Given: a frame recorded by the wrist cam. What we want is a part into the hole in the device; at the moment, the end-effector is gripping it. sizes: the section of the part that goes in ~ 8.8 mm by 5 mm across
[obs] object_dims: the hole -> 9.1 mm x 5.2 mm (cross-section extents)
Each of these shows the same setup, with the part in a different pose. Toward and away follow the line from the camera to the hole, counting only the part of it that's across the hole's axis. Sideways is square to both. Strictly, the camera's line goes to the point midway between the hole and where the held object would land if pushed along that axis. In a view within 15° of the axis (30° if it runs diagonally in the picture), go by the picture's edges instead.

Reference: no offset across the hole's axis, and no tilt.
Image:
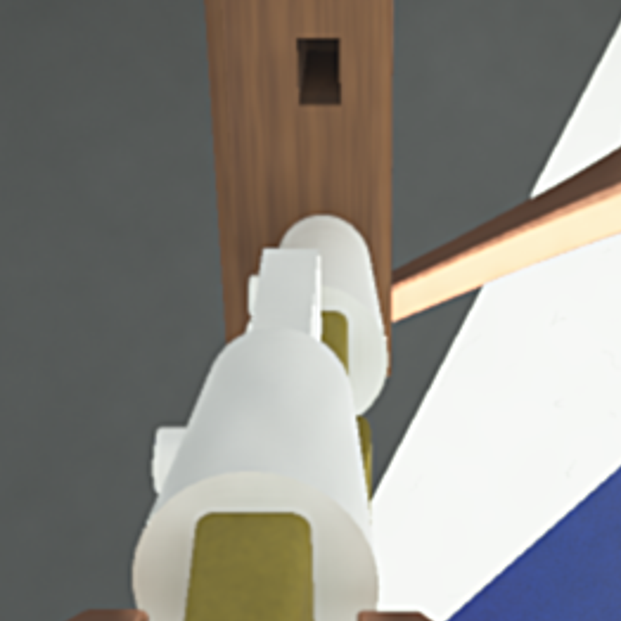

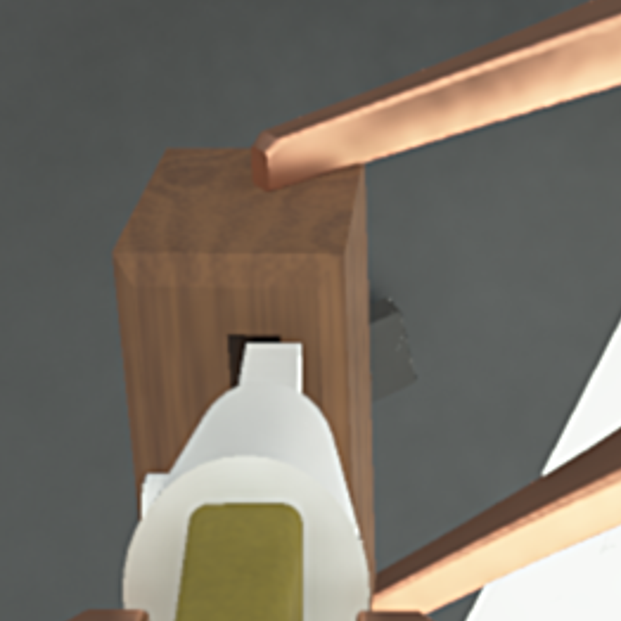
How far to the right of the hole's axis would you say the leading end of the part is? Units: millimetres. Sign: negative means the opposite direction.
+2.0

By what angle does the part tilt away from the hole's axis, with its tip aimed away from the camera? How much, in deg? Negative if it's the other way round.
+10.5

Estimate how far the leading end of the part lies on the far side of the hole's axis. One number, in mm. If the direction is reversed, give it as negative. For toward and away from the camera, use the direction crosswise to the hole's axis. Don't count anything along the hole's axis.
-1.7

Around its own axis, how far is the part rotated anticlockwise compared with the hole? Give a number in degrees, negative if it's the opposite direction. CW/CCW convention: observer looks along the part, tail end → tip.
-1.2

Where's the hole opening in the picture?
(256, 375)

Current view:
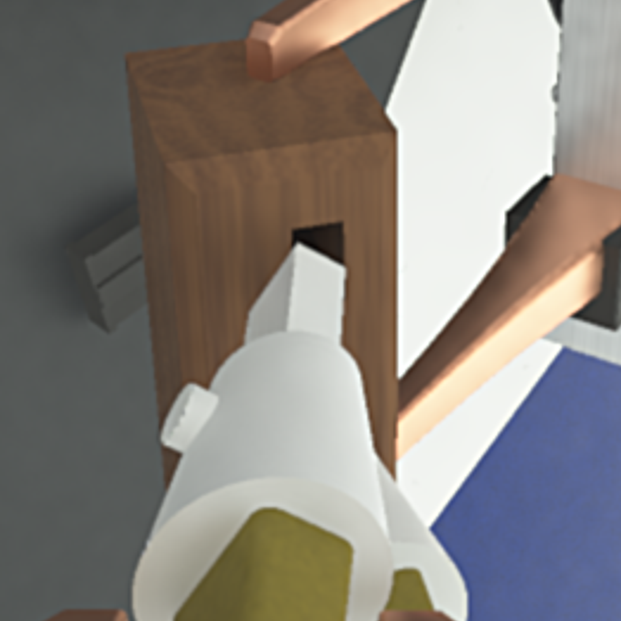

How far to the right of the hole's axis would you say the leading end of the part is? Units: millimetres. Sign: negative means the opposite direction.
-2.7

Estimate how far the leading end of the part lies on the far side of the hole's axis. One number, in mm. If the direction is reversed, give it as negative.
-2.5

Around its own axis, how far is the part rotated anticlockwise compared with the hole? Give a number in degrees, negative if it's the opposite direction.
-31.8

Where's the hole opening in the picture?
(318, 265)

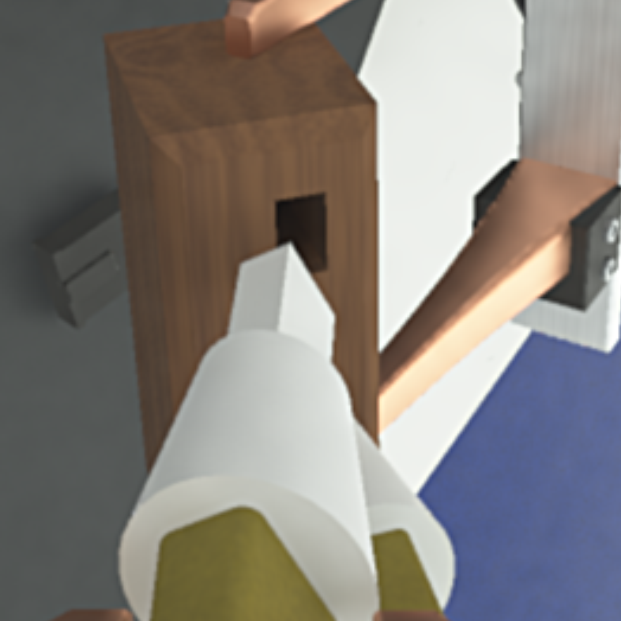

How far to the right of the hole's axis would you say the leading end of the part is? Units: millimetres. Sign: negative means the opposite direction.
-3.4

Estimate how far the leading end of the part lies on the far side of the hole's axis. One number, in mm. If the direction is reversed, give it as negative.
-1.6

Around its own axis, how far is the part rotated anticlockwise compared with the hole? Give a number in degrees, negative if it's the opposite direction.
+26.0

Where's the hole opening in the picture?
(301, 236)

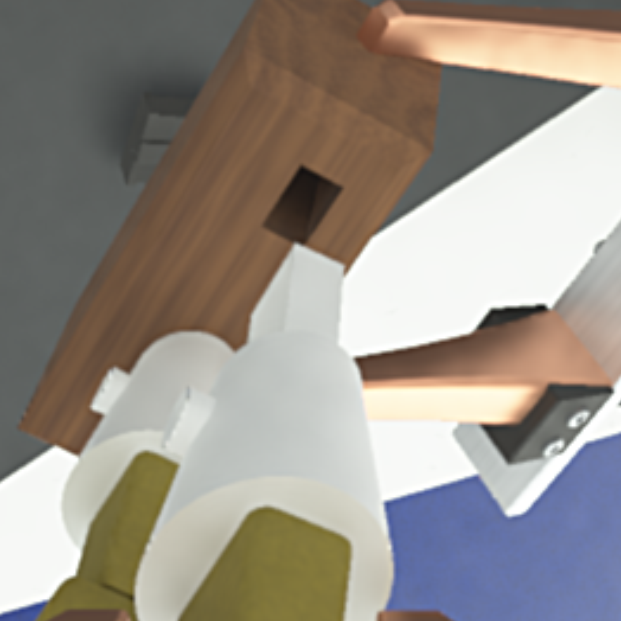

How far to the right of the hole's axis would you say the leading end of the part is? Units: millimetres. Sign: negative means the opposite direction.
+1.5

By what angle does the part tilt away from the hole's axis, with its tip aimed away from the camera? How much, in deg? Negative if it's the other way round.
+1.2

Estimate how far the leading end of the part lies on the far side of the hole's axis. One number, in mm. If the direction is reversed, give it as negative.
-4.0

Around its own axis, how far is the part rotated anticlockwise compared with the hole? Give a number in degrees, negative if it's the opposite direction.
+1.5

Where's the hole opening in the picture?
(302, 207)

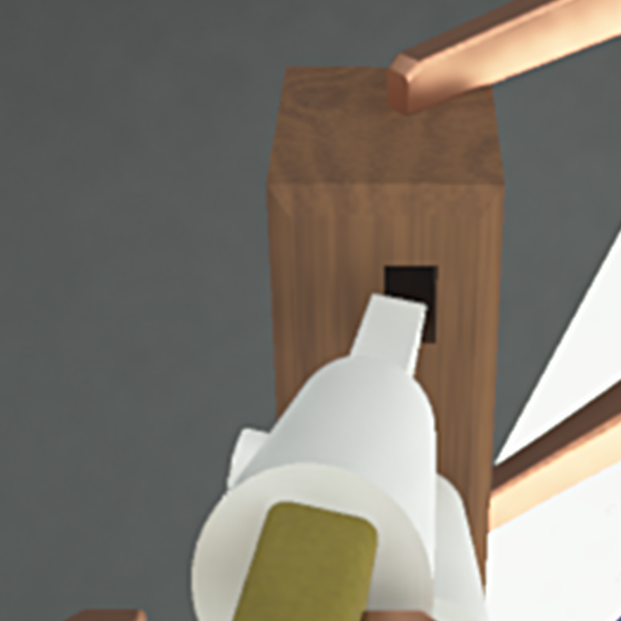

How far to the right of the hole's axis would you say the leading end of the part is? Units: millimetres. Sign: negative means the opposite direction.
-1.7

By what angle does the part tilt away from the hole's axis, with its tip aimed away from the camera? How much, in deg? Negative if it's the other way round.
+7.8

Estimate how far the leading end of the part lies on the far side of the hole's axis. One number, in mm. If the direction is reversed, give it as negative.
+0.2

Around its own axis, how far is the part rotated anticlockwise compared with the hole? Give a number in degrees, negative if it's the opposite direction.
-8.3

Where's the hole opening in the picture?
(410, 304)
